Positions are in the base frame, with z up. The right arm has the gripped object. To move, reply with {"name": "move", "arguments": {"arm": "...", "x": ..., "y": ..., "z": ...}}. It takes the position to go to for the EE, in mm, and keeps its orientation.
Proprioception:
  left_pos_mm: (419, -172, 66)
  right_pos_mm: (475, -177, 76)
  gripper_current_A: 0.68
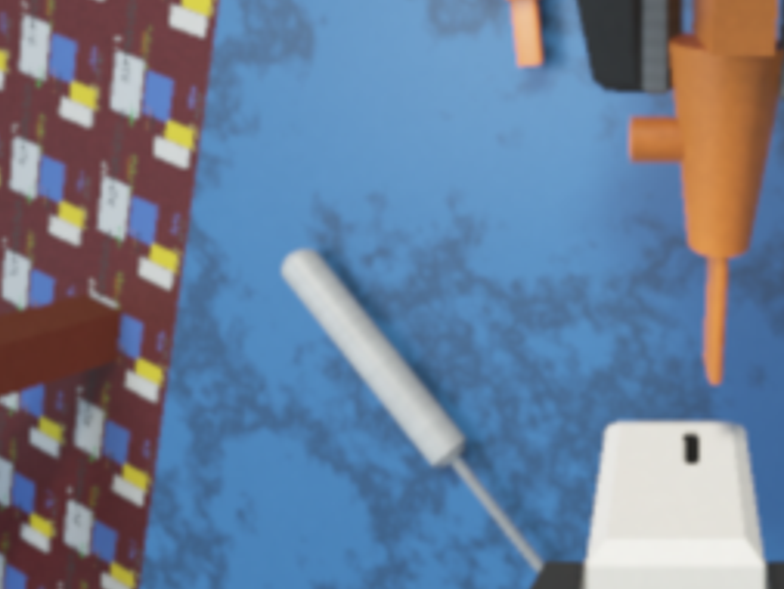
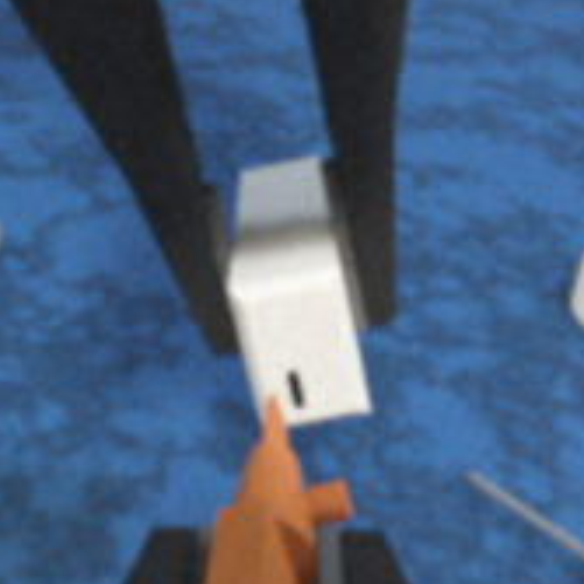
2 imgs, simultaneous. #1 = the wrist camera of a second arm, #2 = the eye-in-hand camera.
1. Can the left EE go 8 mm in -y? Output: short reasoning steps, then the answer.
Now at (419, -172, 66)
Move by (0, -8, 0)
x: 419 + 0 = 419
y: -172 - 8 = -180
z: 66 + 0 = 66
So: {"name": "move", "arguments": {"arm": "left", "x": 419, "y": -180, "z": 66}}
